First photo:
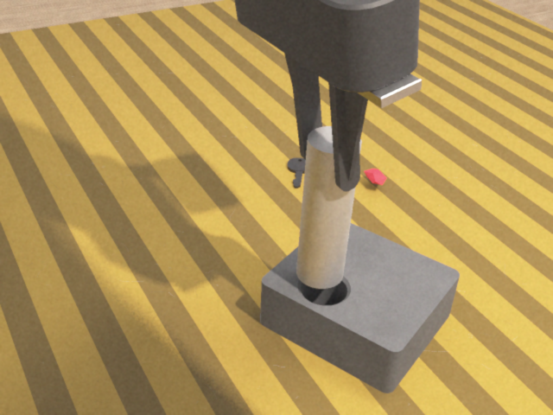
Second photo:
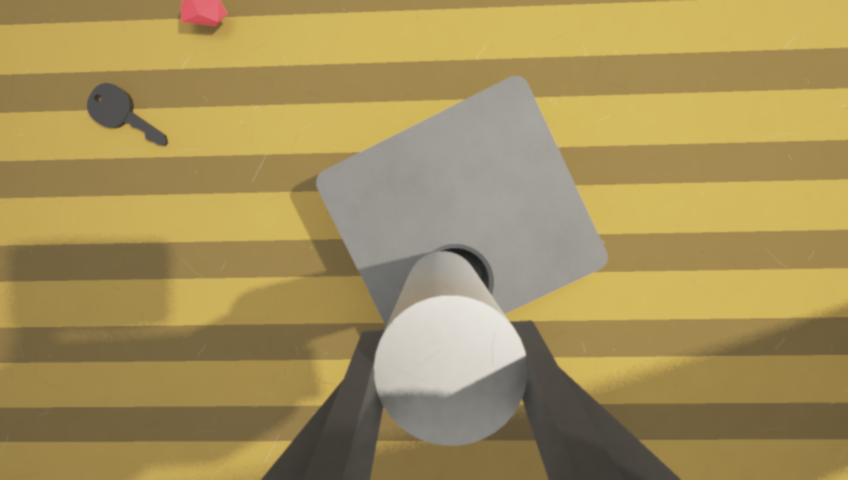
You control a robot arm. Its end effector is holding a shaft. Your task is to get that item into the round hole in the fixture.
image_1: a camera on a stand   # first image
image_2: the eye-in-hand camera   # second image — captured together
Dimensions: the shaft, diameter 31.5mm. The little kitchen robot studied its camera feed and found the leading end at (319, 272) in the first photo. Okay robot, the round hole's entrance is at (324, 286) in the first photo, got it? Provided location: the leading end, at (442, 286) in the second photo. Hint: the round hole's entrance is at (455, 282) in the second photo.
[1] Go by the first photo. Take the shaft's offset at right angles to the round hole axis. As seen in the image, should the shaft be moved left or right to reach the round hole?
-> Right
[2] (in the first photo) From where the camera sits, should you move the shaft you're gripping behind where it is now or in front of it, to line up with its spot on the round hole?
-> In front
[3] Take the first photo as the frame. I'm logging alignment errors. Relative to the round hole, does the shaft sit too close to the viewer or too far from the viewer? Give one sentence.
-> It sits too far from the viewer.
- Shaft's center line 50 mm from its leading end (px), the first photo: (326, 212)
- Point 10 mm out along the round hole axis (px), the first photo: (325, 275)
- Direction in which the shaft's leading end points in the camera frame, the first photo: [-0.05, 0.81, 0.59]
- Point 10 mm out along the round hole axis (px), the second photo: (456, 286)
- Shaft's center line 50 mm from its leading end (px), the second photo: (444, 312)
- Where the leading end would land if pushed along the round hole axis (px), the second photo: (442, 283)
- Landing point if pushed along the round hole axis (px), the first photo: (318, 281)
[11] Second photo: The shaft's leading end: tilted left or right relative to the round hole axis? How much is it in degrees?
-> 0 degrees
